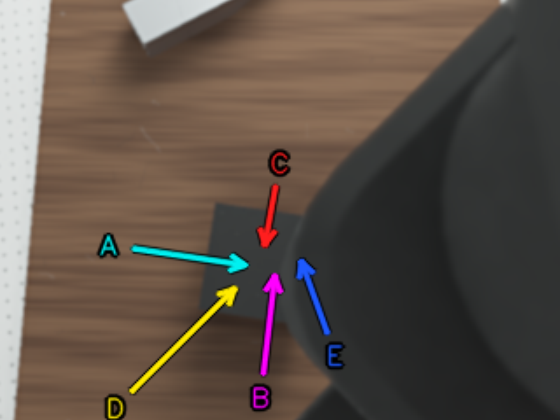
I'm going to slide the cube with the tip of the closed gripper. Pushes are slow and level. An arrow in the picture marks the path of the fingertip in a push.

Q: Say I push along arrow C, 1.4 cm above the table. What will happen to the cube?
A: It slides along with almost no turn.
